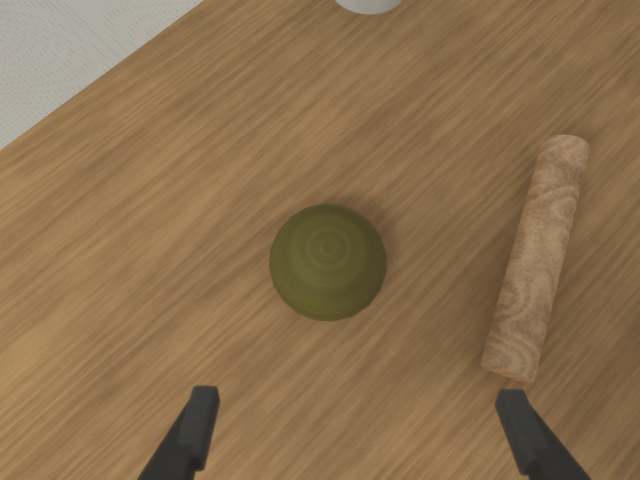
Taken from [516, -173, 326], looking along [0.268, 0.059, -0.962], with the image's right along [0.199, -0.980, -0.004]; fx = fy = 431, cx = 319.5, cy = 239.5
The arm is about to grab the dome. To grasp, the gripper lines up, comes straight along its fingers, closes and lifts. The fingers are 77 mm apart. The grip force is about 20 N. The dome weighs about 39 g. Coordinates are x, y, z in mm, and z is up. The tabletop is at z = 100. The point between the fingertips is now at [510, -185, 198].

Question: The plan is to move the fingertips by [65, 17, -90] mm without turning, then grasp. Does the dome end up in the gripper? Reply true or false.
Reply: true

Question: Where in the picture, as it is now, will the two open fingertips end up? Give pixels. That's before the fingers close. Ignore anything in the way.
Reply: [258, 246] and [406, 247]

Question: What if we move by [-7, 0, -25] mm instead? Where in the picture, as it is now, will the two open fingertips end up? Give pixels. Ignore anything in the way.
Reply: [231, 410] and [465, 413]
